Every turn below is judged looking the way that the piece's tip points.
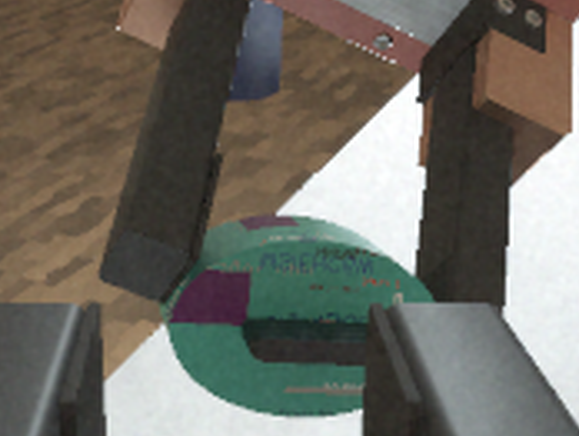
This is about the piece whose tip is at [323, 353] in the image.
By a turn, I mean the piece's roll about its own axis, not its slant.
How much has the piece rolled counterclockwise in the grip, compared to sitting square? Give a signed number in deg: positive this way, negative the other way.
-19.0
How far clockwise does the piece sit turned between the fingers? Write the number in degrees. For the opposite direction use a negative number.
19.0
